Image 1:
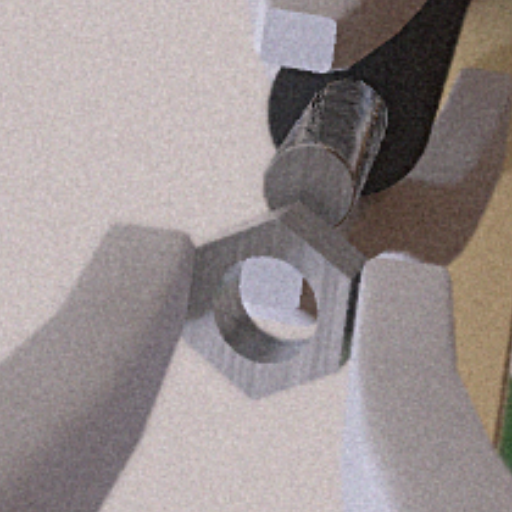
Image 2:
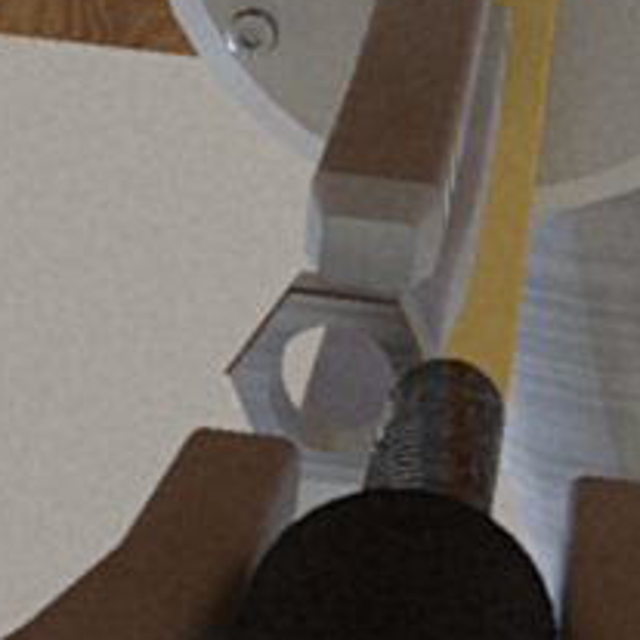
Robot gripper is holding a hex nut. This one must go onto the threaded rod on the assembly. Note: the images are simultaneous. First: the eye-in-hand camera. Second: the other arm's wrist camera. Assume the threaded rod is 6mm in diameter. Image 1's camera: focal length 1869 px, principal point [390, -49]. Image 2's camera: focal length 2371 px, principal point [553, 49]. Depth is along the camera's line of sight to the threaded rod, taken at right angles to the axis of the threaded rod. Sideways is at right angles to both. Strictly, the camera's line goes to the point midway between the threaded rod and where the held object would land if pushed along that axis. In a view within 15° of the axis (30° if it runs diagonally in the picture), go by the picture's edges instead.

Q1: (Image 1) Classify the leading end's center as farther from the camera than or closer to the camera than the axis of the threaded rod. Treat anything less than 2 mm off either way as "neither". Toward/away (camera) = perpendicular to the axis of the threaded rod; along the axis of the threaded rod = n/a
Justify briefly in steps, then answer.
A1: Image 1: leading end at [289, 288], threaded rod at [309, 189]
Image 2: leading end at [332, 388], threaded rod at [445, 412]
Let g be the gap along the axis, d the offset away from image 1's camera, and s the offset to the right in image 1
s ≈ 1.6 mm
In image 1 it looks 5.8 mm out along the axis: 0.26 g + 0.97 d - 0.03 s = 5.8
In image 2 it looks 0.0 mm out along the axis: 0.37 g - 0.37 d + 0.85 s = 0.0
Solving: g = 1.9 mm, d = 5.5 mm
Answer: Farther
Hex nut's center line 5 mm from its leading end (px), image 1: [265, 309]
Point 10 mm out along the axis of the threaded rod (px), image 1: [286, 231]
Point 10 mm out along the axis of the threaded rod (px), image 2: [460, 343]
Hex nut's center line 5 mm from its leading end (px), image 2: [343, 368]
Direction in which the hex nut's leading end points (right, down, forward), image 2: [-0.02, 0.07, -1.00]
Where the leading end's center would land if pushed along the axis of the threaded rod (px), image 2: [327, 401]
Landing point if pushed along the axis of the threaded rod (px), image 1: [293, 280]
